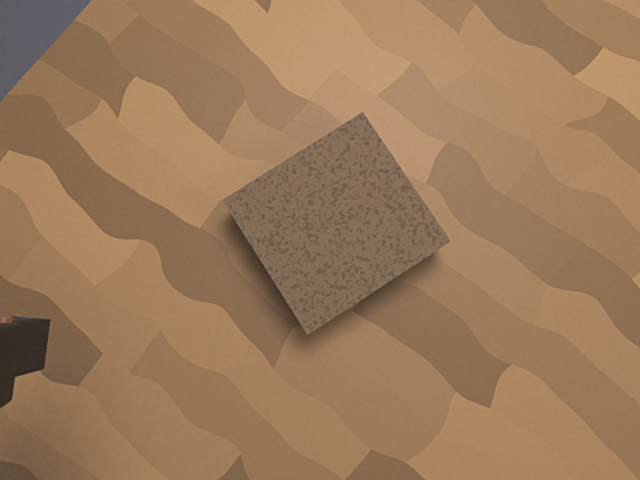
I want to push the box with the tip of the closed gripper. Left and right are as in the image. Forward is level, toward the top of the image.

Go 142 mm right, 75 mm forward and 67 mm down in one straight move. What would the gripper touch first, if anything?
Nothing
